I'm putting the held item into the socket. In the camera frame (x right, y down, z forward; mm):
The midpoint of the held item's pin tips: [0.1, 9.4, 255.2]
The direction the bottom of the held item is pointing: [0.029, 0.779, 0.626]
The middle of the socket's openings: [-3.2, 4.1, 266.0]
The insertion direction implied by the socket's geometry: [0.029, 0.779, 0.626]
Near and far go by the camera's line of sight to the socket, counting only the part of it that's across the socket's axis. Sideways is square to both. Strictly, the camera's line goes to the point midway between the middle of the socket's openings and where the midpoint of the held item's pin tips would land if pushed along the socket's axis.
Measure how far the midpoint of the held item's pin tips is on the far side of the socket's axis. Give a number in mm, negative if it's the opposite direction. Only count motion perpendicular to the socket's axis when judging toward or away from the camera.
-11.9

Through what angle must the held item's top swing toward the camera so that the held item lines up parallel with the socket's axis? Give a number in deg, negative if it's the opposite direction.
0

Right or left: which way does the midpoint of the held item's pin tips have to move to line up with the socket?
left
